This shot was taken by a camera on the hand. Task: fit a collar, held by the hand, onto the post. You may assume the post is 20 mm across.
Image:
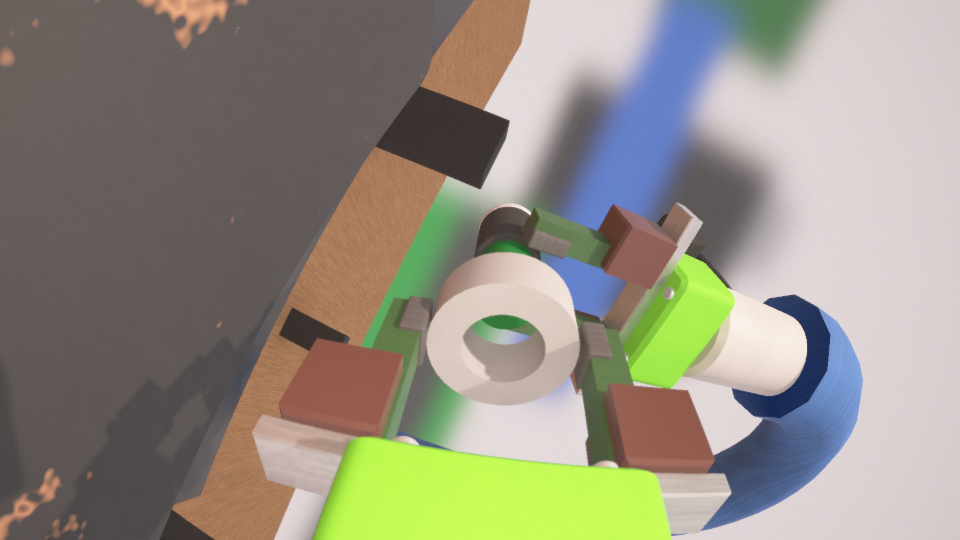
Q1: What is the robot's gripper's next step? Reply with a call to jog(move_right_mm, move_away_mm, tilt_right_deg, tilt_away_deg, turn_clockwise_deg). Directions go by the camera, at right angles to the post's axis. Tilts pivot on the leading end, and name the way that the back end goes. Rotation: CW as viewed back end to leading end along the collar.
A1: jog(0.0, 0.0, 0, 0, 0)
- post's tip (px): [505, 303]
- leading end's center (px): [504, 313]
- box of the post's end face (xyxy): [473, 276, 536, 329]
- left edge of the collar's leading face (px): [437, 310]
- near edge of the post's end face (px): [506, 276]
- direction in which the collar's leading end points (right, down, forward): [0.07, -0.46, 0.89]
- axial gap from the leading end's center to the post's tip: 5.9 mm
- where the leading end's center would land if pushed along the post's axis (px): [505, 303]
